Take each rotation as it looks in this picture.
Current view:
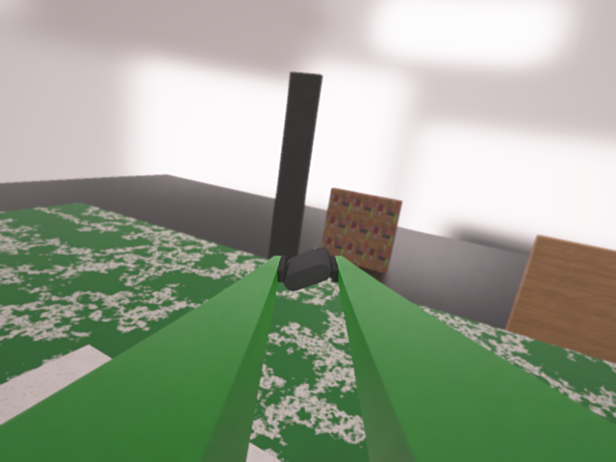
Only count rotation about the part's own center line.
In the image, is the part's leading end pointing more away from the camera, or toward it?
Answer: away

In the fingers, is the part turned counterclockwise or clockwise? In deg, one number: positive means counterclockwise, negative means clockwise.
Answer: +21
